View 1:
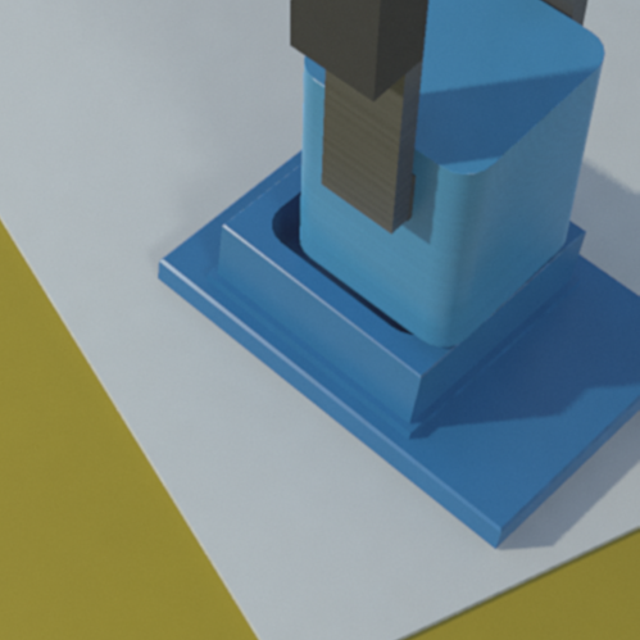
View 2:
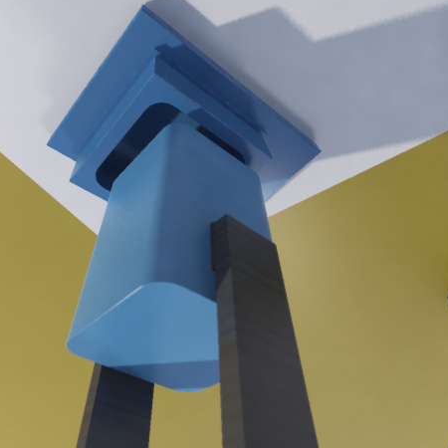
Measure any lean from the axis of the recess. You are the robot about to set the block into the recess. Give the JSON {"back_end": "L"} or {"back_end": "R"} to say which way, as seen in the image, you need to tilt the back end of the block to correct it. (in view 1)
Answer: {"back_end": "R"}
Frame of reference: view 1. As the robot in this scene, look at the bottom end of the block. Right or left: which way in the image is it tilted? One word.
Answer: right
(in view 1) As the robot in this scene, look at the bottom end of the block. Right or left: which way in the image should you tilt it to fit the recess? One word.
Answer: left
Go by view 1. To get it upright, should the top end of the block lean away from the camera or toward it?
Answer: away
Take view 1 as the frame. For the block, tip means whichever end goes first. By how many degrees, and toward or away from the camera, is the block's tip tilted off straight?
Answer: 5 degrees, away from the camera.
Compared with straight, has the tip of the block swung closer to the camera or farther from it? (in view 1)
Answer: farther
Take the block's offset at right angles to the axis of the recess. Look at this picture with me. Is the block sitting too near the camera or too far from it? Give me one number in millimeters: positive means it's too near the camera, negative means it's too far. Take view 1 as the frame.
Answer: +4.1 mm
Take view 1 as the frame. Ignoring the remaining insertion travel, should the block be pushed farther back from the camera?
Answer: Yes.
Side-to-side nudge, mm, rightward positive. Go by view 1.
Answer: -7.6 mm
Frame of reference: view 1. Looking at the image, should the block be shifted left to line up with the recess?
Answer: Yes
